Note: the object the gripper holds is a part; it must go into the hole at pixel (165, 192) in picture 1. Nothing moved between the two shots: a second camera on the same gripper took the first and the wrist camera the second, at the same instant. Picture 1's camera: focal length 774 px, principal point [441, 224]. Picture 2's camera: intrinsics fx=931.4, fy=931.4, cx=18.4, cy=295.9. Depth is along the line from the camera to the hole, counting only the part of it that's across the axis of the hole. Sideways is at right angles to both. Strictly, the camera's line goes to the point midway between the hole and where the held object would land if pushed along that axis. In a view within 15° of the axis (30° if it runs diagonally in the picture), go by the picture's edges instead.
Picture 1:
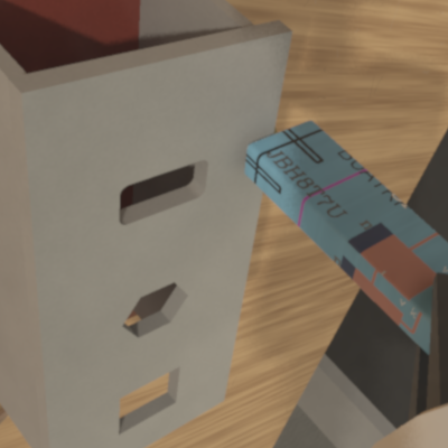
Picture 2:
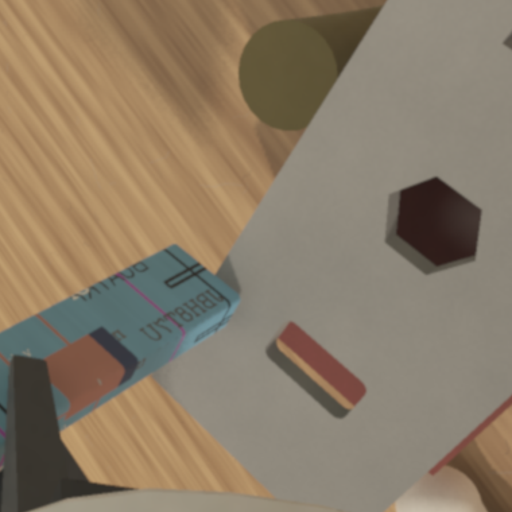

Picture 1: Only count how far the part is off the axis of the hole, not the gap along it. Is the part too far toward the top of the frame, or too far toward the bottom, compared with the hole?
Too far toward the top

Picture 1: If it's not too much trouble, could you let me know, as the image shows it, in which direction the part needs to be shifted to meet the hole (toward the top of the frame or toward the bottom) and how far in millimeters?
Toward the bottom of the frame, 23.5 mm

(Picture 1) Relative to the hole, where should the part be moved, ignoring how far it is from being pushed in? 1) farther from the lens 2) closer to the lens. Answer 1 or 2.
2

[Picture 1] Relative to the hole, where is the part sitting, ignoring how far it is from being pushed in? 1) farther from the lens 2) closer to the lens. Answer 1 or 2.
1

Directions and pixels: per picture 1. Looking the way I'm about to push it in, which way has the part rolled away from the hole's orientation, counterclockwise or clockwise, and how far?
Counterclockwise, 3.3°.
